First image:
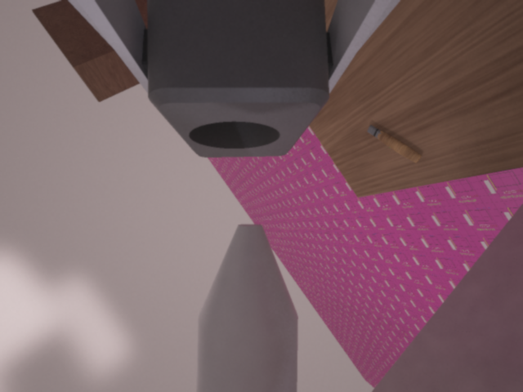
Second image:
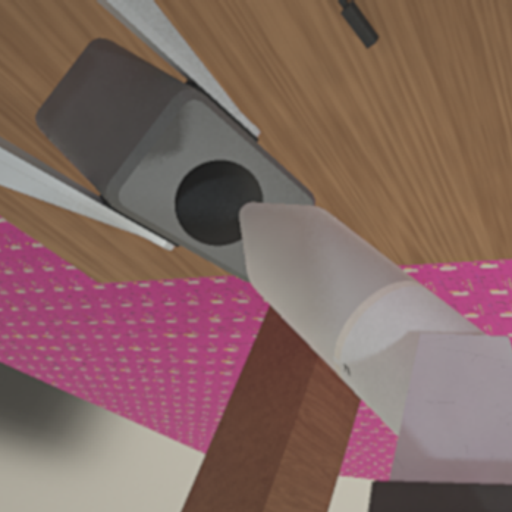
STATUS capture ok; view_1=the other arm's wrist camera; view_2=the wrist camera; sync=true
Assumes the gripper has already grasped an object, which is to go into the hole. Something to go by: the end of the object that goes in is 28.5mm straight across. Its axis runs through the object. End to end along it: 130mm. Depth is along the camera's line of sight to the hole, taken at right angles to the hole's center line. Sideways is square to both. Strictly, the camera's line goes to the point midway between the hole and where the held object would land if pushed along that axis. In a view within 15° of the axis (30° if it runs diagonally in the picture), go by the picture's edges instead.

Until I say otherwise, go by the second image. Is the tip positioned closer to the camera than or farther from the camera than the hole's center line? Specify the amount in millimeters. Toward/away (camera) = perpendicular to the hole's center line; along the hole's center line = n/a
closer, 8.8 mm
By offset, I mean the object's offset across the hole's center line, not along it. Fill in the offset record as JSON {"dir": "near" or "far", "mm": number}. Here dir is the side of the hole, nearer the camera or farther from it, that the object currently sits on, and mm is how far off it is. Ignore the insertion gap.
{"dir": "near", "mm": 8.8}
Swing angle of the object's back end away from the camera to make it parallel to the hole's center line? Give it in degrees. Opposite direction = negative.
-2
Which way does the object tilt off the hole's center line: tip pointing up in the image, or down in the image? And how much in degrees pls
up, 3 degrees
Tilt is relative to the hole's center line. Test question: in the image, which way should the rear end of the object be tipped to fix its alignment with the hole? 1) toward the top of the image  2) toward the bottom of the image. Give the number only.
1
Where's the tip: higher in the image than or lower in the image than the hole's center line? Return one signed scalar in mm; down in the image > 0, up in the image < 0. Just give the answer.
-3.5
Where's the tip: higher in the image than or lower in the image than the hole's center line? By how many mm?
higher, 3.5 mm
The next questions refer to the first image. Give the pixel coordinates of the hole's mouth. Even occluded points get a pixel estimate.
(235,137)
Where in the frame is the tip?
(250,225)
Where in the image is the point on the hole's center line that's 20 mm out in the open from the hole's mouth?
(237,197)
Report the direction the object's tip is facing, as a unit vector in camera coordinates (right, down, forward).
[0.02, -1.00, 0.03]
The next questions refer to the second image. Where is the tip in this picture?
(251,214)
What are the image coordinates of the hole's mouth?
(221,204)
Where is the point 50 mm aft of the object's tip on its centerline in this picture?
(350,302)
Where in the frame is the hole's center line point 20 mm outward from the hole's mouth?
(250,228)
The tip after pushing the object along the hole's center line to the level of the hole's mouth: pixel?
(207,180)
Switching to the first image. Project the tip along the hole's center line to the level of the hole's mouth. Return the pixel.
(247,128)
